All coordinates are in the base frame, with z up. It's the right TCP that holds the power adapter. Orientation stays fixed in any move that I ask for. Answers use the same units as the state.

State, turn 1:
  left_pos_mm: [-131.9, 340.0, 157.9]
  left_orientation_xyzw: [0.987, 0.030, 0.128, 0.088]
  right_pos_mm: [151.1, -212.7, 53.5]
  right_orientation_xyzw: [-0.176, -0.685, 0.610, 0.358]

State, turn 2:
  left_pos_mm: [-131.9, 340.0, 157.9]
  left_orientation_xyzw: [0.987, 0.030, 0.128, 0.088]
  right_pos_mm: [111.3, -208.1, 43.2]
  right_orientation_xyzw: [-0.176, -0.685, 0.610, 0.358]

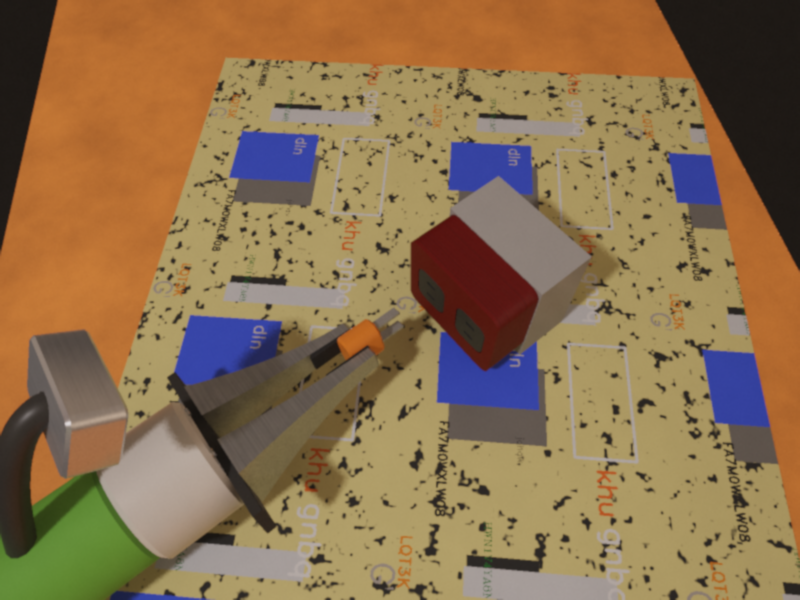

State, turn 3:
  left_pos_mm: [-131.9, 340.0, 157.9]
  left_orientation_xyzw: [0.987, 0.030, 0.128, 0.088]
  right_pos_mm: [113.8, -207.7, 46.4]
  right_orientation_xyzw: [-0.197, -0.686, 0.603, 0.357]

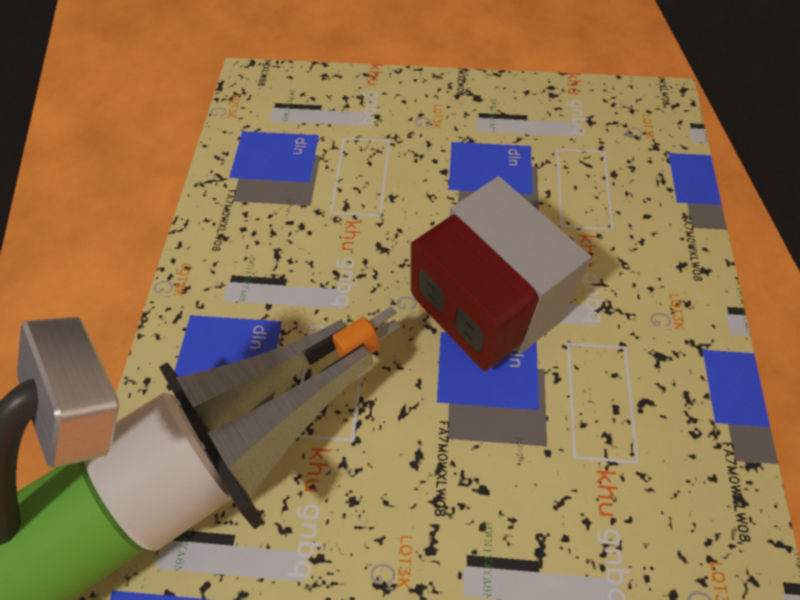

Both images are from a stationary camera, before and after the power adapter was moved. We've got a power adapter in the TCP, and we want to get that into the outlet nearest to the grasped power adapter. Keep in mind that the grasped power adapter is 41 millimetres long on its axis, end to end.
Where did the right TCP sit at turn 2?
[111.3, -208.1, 43.2]
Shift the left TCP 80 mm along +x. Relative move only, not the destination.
[80.0, 0.0, 0.0]
